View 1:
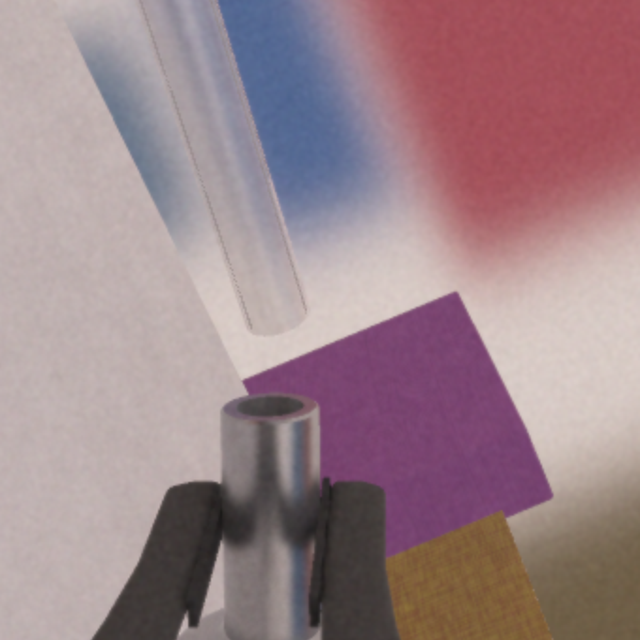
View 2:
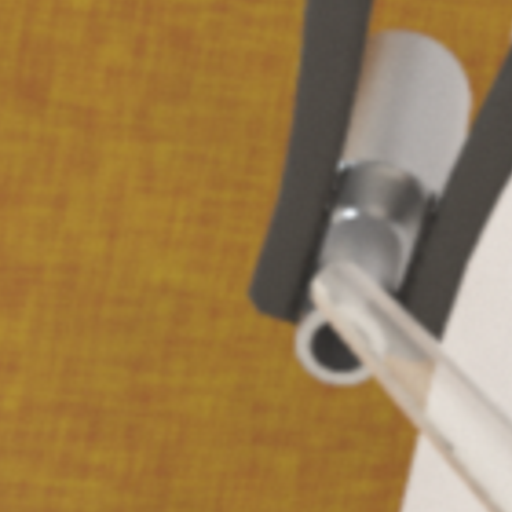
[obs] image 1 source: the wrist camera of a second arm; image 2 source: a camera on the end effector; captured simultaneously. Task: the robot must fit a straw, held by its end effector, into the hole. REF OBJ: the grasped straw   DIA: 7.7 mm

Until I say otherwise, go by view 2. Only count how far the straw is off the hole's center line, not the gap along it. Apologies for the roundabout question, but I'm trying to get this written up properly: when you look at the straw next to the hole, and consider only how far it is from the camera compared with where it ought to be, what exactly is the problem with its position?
It's too close to the camera
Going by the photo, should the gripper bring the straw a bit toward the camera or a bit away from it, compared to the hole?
A bit away from the camera, 17.9 mm.
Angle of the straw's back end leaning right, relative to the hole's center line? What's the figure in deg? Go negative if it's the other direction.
14
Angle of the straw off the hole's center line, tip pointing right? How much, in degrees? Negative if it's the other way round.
-14
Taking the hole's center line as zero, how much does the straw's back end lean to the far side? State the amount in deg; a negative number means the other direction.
-19
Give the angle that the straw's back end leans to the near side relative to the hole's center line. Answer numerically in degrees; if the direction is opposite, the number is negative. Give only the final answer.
19
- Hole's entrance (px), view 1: (270, 406)
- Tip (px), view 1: (278, 316)
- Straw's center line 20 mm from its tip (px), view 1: (228, 161)
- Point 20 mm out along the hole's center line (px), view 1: (267, 259)
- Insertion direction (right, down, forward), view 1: [0.00, 0.99, 0.10]
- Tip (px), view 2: (340, 289)
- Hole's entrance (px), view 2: (340, 346)
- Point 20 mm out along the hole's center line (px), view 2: (322, 420)
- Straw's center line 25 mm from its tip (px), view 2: (381, 333)
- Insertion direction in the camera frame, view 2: [0.07, -0.32, 0.94]
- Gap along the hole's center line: 16.1 mm
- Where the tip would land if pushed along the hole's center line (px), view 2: (353, 236)
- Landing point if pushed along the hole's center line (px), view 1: (280, 452)
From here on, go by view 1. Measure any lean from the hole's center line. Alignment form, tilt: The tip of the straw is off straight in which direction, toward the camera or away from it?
The tip is off straight by 19° away from the camera.
